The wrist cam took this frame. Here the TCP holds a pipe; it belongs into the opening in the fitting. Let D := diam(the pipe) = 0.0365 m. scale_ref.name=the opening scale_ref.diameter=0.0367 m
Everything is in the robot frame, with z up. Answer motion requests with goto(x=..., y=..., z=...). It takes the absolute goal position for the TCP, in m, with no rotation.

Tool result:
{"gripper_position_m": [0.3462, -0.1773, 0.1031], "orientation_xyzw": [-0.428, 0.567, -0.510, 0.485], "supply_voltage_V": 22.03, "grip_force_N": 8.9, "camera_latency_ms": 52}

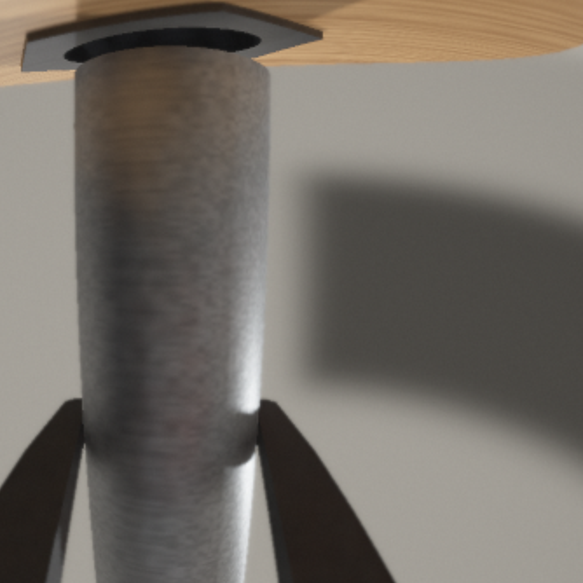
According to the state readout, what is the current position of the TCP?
[0.3462, -0.1773, 0.1031]
